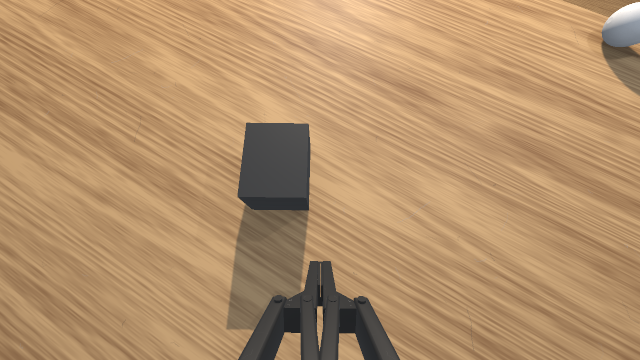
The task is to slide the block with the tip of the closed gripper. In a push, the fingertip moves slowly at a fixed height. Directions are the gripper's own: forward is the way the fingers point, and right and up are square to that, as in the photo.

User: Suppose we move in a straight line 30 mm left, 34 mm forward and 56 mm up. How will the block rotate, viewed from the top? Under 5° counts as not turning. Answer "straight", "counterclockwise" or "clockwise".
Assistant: straight

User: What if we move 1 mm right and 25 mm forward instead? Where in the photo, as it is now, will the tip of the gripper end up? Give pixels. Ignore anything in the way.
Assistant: [321, 253]

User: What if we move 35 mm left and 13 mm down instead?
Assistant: [270, 287]

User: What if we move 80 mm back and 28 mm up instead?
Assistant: [319, 328]
